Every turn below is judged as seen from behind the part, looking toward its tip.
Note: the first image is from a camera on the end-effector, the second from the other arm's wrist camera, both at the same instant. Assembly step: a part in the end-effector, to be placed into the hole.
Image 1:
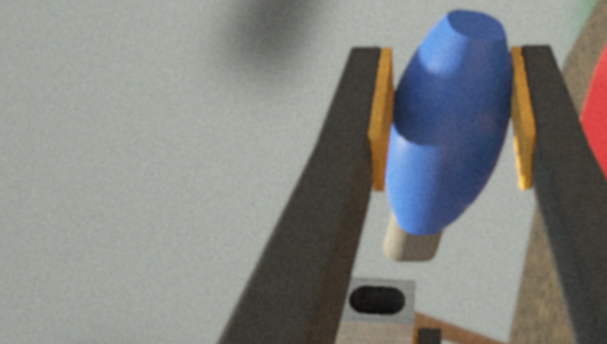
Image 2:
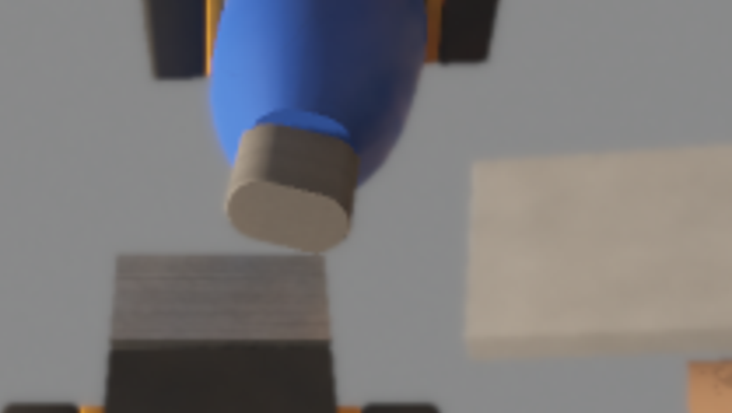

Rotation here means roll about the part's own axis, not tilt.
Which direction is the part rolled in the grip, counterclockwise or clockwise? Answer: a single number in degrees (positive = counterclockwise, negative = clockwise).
11
